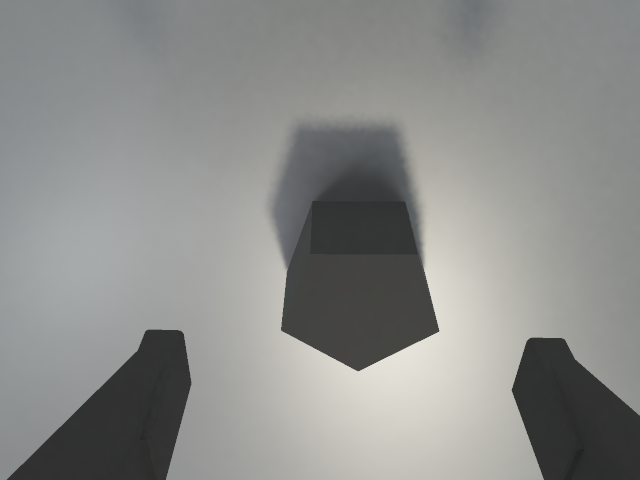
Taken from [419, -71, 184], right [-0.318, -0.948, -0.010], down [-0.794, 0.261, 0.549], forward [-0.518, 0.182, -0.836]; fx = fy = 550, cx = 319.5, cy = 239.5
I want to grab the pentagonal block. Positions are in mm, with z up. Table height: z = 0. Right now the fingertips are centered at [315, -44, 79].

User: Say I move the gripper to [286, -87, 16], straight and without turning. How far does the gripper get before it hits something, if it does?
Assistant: About 56 mm

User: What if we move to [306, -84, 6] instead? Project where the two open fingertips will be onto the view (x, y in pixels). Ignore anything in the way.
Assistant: [337, 208] and [573, 213]

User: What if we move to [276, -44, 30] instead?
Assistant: [260, 333] and [494, 338]
